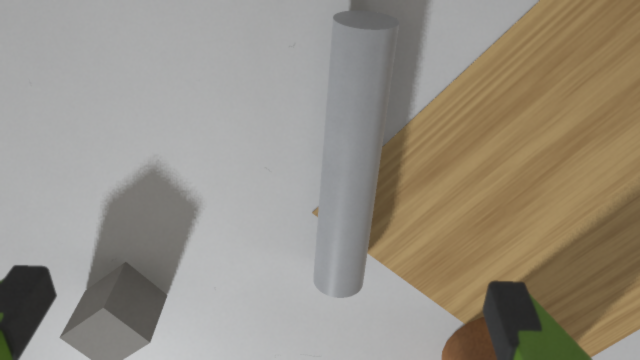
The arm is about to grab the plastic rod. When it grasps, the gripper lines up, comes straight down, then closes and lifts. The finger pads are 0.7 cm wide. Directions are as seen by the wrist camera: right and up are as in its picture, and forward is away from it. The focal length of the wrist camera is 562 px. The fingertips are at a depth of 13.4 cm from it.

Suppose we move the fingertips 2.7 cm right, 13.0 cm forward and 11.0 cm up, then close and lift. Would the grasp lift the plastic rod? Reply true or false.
false

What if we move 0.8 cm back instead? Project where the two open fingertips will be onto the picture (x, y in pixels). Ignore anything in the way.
[37, 289] and [494, 304]

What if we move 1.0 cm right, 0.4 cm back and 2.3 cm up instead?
[87, 186] and [531, 200]

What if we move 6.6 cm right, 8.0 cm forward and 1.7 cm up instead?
[325, 199] and [595, 208]

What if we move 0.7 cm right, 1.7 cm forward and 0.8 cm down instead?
[108, 298] and [491, 311]

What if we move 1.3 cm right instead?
[109, 281] and [541, 295]

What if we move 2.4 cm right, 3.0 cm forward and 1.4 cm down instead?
[182, 312] and [535, 324]
